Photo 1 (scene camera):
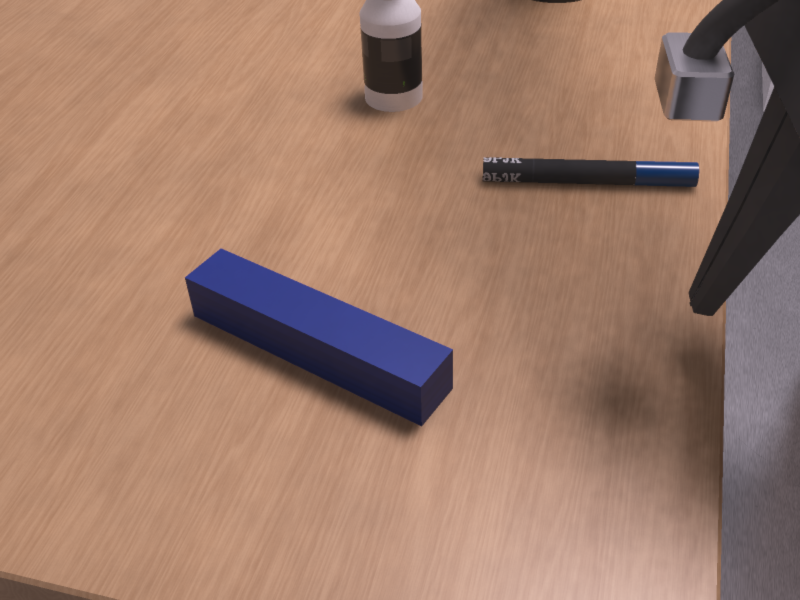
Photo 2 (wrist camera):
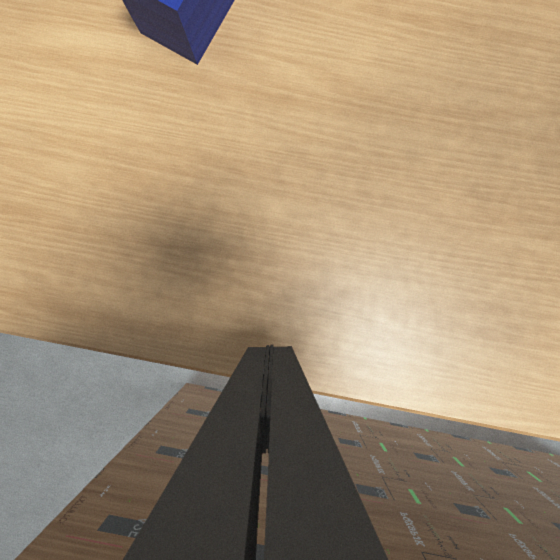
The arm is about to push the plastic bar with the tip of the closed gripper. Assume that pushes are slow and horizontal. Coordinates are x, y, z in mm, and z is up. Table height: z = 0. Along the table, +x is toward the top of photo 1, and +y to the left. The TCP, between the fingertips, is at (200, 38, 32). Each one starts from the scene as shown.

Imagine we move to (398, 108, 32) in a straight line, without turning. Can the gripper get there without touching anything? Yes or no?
Yes

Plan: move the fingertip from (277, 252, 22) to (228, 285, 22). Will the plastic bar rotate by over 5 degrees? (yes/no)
yes

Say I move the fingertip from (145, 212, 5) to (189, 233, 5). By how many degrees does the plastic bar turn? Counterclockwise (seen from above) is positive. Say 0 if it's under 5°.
16

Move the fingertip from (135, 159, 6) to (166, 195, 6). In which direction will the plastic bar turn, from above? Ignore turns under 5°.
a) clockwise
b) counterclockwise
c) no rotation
c

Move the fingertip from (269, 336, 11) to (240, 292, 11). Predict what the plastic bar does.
It slides along with almost no turn.
